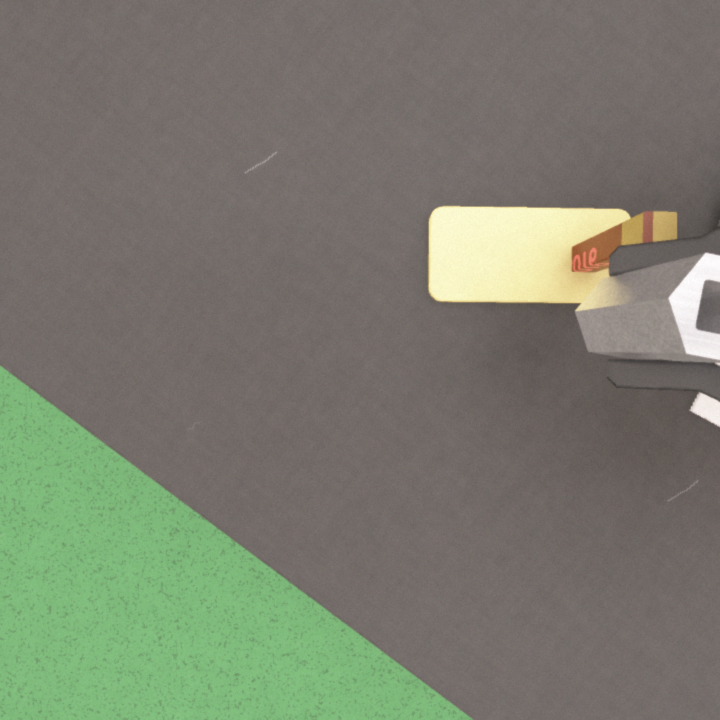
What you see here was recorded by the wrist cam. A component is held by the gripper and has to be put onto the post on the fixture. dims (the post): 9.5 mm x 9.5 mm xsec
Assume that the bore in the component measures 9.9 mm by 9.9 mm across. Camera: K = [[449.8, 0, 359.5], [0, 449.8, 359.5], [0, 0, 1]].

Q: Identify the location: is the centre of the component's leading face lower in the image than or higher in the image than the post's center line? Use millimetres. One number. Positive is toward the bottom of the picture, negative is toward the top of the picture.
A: +20.1
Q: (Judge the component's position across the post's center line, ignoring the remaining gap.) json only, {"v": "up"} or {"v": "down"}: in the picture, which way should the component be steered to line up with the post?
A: {"v": "up"}
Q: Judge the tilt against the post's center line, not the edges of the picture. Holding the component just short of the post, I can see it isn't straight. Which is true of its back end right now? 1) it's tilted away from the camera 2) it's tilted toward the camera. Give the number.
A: 1
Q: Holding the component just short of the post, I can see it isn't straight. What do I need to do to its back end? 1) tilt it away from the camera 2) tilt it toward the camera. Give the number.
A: 2
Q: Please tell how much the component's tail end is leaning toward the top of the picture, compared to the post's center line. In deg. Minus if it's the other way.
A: -2
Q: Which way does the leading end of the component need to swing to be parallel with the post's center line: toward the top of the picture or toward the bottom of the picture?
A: Down
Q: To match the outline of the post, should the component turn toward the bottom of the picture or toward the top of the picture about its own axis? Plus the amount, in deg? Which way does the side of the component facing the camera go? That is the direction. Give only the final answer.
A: Down, 10°
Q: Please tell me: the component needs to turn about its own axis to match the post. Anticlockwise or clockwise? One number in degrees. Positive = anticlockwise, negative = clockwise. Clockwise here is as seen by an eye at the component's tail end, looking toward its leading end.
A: +10
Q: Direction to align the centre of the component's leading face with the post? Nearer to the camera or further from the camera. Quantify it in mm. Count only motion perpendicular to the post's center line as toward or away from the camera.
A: Further, 21.2 mm
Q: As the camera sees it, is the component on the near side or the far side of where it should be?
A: the near side
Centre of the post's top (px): [659, 229]
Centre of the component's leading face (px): [614, 319]
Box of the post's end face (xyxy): [642, 211, 677, 246]
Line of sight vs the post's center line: 37°
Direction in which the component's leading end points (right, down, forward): [-0.07, -0.03, 1.00]
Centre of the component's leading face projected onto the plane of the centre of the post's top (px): [604, 320]
